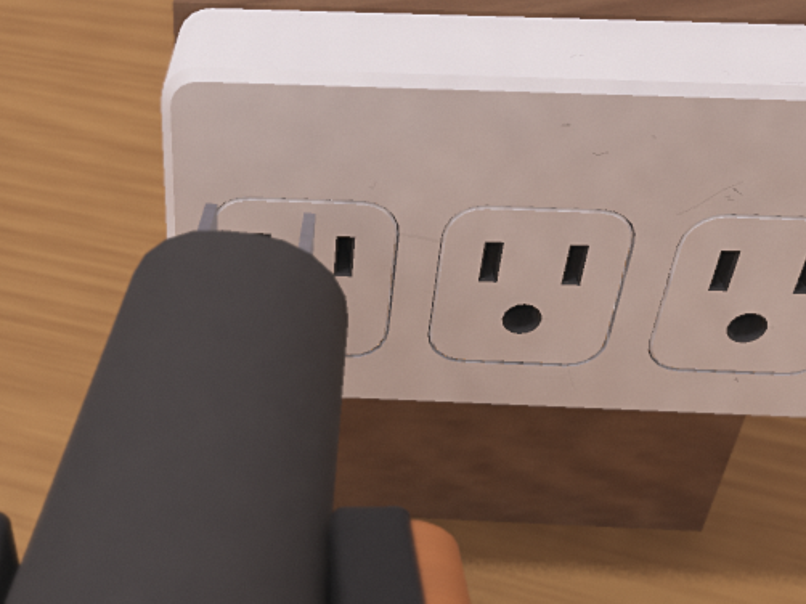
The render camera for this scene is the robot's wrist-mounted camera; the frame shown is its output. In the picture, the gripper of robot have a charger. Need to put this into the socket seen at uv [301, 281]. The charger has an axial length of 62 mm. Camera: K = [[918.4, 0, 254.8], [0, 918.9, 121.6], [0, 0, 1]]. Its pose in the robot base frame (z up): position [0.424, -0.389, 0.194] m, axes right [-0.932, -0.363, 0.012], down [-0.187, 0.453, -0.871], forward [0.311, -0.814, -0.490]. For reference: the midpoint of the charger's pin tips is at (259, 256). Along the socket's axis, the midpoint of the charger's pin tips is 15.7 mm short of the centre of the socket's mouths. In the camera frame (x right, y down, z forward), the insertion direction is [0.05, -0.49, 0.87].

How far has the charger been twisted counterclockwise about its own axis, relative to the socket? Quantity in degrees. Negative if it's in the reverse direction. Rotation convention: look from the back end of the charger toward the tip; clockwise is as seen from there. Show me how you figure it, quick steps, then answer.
Across its tip, its midline runs from (207, 250) to (313, 261)
Matched to the socket, that would run from (207, 250) to (313, 261)
So it's rolled about 0°
Answer: 0
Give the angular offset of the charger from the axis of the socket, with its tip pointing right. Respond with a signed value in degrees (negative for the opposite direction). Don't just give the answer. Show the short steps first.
Tip at (259, 256)
30 mm back along its center line: (220, 439)
If it were straight, that would be at (247, 433)
The difference has a component of 27.8 px left
At about 9.51 px/mm, that's 27.8 / 9.51 = 2.9 mm
Its back end leans asin(2.9 / 30) = 6° that way, so its tip points right
Answer: 6
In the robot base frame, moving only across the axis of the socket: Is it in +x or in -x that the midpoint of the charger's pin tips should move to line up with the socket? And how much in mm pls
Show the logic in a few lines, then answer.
Move right ≈ 6.1 mm, along [-0.95, -0.32, 0.00]
Move away from the camera ≈ 16.7 mm, along [0.00, 0.00, -1.00]
x: 6.1 × -0.95 + 16.7 × 0.0 = -5.8 mm
Answer: -x, 5.8 mm
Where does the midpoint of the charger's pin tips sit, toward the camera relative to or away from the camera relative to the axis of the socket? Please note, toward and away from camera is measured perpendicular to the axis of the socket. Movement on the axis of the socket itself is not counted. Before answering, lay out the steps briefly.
Tip at (259, 256), socket at (301, 281)
Gap along the axis ≈ 15.7 mm
Pushed straight in, it lands at (264, 190)
Its miss has a component of 89.0 px toward the camera
Scale that way ≈ 5.32 px/mm
Offset = 89.0 / 5.32 = 16.7 mm
Answer: Toward
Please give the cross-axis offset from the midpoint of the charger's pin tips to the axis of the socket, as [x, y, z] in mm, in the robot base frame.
[-5.8, -2.0, -16.7]
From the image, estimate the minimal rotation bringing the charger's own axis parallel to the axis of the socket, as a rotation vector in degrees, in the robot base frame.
[2, 1, 6]
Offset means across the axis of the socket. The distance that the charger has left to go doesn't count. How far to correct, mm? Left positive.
-6.1 mm
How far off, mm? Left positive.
6.1 mm
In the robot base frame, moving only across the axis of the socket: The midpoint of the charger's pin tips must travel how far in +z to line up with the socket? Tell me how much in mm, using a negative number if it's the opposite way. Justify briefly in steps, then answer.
Move right ≈ 6.1 mm, along [-0.95, -0.32, 0.00]
Move away from the camera ≈ 16.7 mm, along [0.00, 0.00, -1.00]
z: 6.1 × 0.0 + 16.7 × -1.0 = -16.7 mm
Answer: -16.7
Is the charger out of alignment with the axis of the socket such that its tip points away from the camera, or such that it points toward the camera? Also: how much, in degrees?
Toward, 3 degrees
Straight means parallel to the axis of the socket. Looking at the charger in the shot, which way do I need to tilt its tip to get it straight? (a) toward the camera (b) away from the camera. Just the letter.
b
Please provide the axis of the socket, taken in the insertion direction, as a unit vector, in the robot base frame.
[0.32, -0.95, 0.00]
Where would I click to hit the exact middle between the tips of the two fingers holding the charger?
(176, 592)
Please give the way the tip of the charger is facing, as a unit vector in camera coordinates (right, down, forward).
[0.14, -0.52, 0.84]
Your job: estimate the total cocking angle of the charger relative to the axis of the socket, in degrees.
6 degrees
